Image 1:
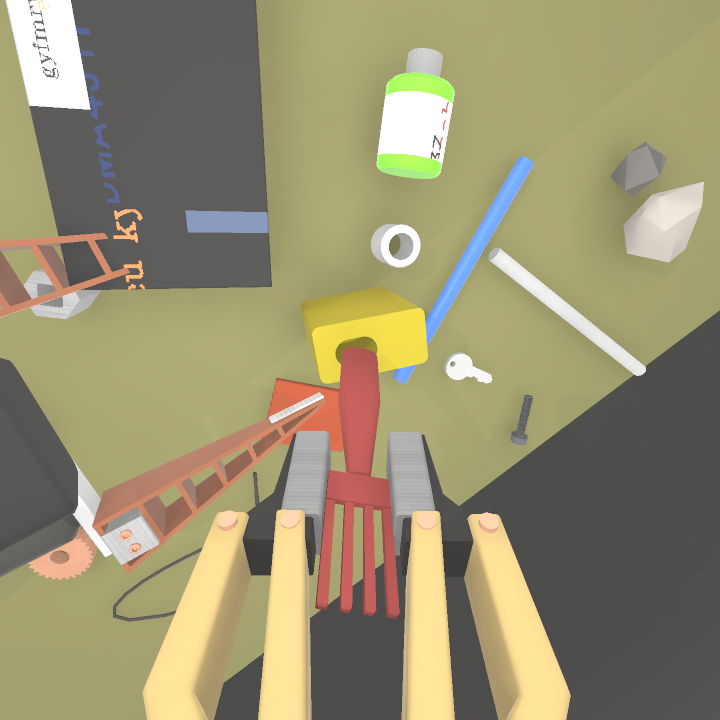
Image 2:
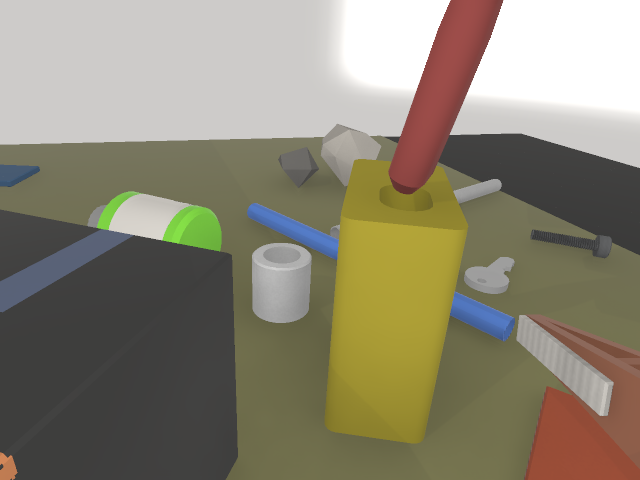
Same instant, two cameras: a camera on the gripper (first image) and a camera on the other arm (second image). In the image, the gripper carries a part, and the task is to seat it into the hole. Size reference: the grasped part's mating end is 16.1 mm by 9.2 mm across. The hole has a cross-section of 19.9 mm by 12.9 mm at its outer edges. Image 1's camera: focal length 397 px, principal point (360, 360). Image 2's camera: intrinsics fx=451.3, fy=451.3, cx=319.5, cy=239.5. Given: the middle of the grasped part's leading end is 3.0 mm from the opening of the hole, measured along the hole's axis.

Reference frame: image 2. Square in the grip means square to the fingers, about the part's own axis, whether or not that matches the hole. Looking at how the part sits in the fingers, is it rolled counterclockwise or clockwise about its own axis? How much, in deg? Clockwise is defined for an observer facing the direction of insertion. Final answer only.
clockwise, 12 degrees
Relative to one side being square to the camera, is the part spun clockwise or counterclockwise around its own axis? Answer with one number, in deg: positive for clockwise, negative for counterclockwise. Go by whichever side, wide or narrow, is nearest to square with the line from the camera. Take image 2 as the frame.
10
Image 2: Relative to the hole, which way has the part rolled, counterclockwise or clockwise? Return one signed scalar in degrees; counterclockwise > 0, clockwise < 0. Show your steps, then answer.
Across its leading end, its midline runs from (396, 179) to (416, 189)
Matched to the hole, that would run from (395, 181) to (417, 187)
So it's rolled about 20° clockwise
Final answer: -20
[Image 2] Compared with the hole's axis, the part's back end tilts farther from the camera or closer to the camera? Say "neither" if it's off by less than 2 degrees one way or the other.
closer
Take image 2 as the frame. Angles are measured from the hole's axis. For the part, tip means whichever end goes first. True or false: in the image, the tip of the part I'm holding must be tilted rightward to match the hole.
True
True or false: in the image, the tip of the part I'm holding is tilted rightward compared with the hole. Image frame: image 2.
False
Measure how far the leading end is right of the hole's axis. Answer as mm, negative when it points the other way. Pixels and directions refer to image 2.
-0.2
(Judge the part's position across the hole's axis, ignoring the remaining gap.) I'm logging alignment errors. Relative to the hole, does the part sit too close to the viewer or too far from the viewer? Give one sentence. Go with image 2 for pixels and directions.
It sits too far from the viewer.
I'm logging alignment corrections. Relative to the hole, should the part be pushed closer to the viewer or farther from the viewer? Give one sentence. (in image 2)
It should be pushed closer to the viewer.
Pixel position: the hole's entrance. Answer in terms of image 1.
(356, 351)
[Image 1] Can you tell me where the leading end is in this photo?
(359, 352)
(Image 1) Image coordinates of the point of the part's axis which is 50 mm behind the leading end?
(359, 426)
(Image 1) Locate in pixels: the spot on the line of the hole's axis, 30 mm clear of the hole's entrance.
(372, 375)
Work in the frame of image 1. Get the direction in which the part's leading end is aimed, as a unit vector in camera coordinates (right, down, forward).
[0.00, -0.53, 0.85]
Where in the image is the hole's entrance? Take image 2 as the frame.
(405, 196)
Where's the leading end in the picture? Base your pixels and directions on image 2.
(406, 184)
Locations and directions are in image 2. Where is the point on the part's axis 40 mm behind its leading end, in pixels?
(472, 12)
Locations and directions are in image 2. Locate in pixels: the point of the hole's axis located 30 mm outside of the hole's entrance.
(423, 68)
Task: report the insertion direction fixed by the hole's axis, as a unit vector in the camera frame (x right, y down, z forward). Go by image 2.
[-0.06, 0.91, 0.42]
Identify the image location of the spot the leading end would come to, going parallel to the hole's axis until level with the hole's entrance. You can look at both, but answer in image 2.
(404, 195)
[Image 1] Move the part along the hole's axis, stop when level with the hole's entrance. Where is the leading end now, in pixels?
(358, 350)
